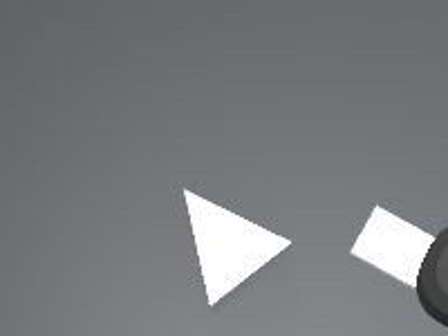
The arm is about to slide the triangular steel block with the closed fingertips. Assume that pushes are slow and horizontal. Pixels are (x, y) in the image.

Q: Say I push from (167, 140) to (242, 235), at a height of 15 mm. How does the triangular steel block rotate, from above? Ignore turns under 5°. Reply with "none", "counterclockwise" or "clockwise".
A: none
